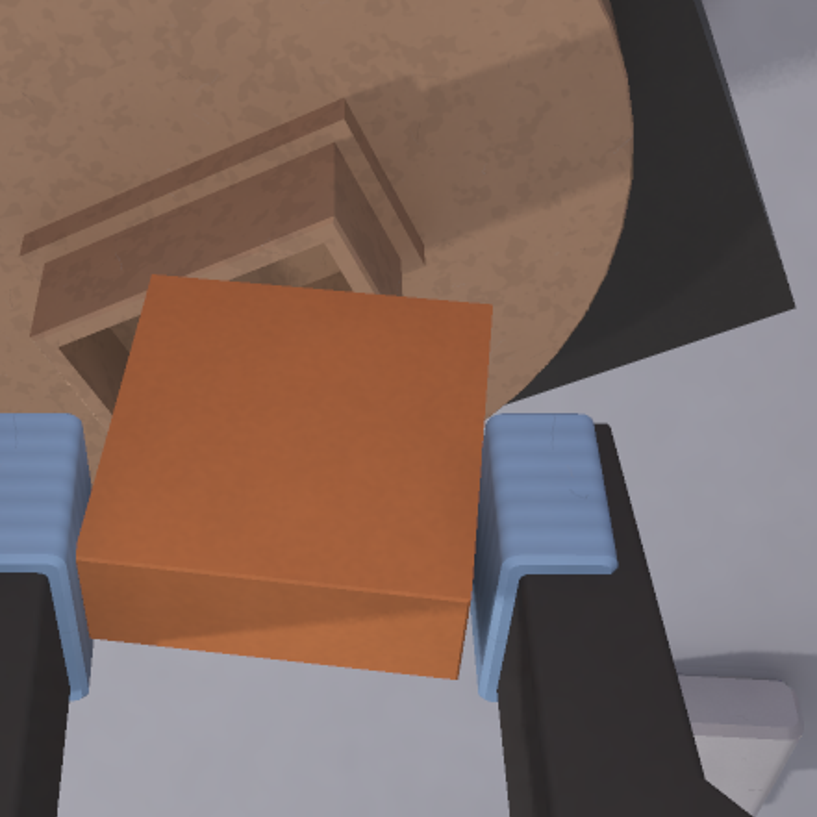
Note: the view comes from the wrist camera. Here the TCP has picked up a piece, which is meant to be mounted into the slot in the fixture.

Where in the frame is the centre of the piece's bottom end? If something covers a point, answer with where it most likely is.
(319, 332)
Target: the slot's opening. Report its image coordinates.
(215, 338)
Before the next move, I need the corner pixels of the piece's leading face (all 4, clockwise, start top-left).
(152, 272), (493, 302), (480, 390), (160, 360)
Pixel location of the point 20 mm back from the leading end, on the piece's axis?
(289, 506)
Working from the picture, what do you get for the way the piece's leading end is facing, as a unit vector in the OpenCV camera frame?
[0.14, -0.78, 0.61]
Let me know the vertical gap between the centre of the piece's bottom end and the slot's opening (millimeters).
17.1 mm
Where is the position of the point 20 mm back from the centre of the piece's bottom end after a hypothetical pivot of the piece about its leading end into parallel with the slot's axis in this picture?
(317, 498)
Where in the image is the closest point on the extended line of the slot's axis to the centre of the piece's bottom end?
(205, 456)
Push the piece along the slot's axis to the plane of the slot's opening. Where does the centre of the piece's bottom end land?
(321, 214)
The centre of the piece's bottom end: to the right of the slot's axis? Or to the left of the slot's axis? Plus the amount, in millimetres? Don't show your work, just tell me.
Right, 9.9 mm
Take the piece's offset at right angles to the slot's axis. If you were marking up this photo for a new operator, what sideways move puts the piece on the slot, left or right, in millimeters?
Left, 9.9 mm
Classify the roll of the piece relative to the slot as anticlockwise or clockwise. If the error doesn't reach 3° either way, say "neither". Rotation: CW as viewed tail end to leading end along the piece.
Clockwise
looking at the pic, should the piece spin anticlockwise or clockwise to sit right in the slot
anticlockwise
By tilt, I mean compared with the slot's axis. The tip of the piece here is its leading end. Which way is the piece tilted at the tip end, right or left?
Right
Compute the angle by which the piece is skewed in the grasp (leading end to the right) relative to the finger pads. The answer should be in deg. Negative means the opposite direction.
8
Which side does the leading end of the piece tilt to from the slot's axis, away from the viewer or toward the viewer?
Toward
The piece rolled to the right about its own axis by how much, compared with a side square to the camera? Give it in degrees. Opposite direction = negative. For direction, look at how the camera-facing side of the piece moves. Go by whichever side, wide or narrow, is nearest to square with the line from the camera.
-6
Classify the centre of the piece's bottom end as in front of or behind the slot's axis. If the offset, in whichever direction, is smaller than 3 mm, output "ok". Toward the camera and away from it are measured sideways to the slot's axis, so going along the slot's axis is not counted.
In front
